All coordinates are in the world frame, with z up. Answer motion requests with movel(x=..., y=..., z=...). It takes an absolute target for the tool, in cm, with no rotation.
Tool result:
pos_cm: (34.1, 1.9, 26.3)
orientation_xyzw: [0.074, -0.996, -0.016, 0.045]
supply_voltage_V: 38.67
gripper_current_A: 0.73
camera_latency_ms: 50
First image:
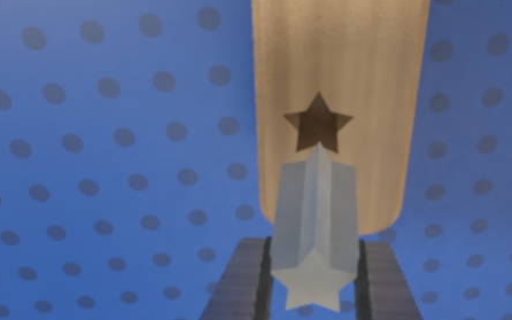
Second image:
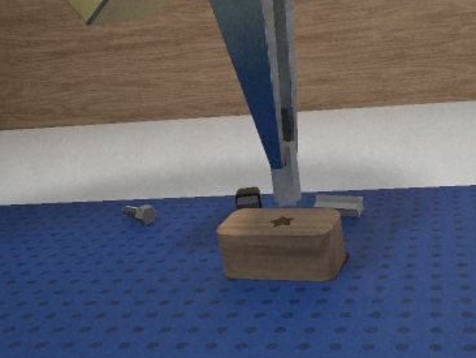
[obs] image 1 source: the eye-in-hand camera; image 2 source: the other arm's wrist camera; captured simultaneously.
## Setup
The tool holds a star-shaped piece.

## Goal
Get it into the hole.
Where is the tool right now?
(34.1, 1.9, 26.3)

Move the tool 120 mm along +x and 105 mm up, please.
movel(x=46.1, y=1.9, z=36.8)

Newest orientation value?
[0.074, -0.996, -0.016, 0.045]
